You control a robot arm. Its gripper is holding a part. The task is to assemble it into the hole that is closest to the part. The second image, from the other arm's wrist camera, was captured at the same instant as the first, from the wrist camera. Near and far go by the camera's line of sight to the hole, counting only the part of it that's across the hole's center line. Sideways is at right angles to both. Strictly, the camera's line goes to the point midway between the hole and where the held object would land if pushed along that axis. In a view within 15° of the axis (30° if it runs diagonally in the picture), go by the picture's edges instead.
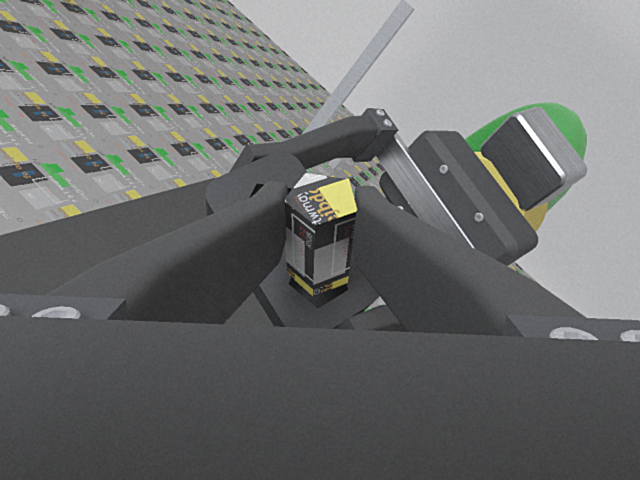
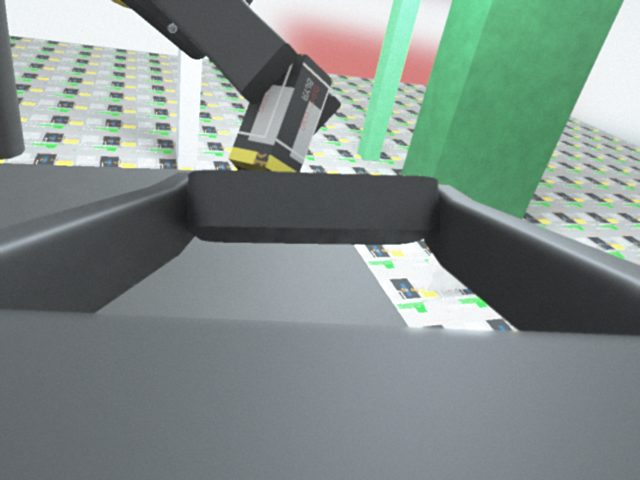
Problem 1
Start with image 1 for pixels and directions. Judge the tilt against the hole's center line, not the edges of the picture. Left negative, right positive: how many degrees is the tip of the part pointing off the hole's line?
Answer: 16°

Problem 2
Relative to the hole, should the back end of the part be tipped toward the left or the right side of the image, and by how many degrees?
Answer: Toward the right side, 16 degrees

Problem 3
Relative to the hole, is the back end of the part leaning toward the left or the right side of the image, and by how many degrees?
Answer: Toward the left side, 16 degrees

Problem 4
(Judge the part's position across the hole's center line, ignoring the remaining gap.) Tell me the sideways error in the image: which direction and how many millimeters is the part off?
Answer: Left, 2 mm

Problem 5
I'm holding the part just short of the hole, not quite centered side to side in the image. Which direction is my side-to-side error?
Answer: Leftward.

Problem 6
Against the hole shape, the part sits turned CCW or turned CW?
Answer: CW

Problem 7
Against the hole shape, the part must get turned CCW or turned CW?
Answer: CCW

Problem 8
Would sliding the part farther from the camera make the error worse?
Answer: Yes

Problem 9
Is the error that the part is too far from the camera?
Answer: Yes

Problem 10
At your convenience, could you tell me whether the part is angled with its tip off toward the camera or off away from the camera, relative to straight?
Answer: Toward

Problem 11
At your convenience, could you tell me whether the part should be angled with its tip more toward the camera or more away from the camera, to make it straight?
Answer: Away

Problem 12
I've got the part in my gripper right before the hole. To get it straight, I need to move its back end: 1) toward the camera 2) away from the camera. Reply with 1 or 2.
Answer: 1
